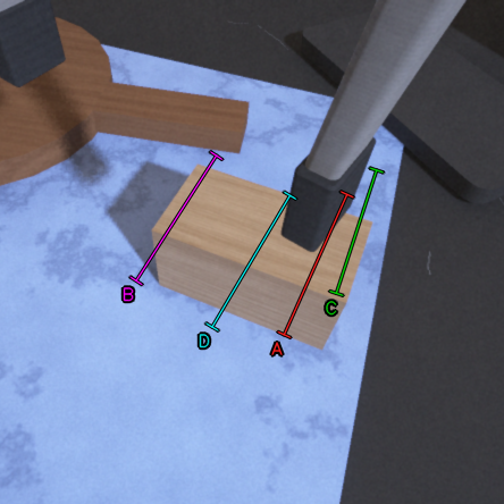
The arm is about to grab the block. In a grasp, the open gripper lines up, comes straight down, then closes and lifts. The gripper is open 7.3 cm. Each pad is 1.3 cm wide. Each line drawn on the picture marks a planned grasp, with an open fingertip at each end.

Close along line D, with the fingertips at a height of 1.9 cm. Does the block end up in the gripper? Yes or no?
Yes
